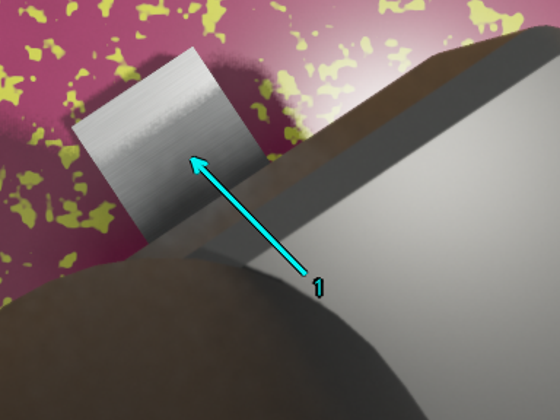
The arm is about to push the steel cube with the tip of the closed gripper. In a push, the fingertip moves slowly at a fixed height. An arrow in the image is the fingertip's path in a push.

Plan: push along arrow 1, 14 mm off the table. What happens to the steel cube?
It slides along with almost no turn.
